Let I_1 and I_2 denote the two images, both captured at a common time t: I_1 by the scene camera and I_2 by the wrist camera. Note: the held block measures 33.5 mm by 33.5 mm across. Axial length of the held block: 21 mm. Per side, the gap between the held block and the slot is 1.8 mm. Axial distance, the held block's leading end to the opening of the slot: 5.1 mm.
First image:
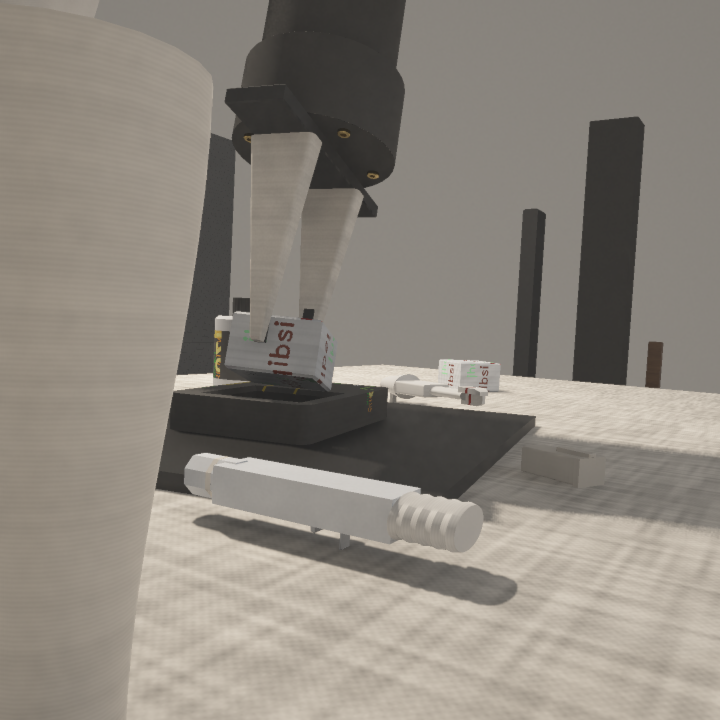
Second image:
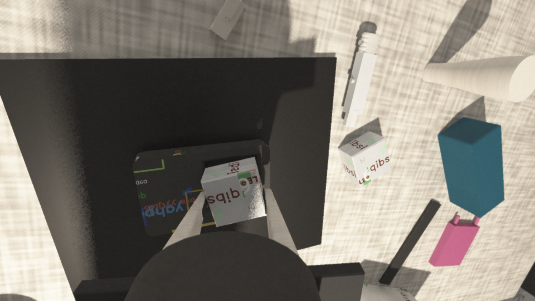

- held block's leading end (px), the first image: [279, 380]
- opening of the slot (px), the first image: [276, 393]
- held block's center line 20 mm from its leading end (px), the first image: [288, 329]
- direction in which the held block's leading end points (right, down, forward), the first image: [-0.14, 0.97, -0.18]
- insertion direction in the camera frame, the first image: [-0.05, 1.00, 0.06]
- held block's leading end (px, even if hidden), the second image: [236, 183]
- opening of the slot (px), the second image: [233, 183]
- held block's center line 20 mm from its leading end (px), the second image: [235, 198]
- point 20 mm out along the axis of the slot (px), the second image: [239, 197]
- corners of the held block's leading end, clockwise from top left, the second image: [207, 168], [253, 157], [263, 197], [220, 207]
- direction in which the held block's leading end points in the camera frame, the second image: [-0.08, -0.35, 0.93]
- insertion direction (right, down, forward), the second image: [-0.32, -0.33, 0.89]
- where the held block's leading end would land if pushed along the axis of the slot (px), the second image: [235, 180]
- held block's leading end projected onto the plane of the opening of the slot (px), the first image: [279, 393]
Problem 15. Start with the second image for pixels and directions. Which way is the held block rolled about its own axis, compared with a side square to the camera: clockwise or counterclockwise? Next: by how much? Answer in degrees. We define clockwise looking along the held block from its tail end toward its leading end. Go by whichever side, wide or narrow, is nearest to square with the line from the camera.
counterclockwise, 19.0°
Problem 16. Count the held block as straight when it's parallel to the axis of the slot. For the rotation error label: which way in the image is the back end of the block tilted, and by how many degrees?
Left, 13.5°
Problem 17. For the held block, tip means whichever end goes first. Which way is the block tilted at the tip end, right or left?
Right
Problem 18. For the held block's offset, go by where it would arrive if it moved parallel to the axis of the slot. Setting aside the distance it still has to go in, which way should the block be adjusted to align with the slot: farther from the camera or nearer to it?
Farther
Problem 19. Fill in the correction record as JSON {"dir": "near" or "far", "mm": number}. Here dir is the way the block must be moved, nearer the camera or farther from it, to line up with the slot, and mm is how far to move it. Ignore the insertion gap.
{"dir": "far", "mm": 2}
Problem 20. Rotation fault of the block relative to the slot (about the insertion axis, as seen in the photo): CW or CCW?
CCW
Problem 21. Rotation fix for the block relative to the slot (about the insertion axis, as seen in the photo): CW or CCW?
CW
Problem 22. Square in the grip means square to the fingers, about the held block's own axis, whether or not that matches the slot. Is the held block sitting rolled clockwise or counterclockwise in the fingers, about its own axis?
counterclockwise
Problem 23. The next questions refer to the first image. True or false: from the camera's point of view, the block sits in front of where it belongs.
True
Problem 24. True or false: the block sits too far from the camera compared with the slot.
False
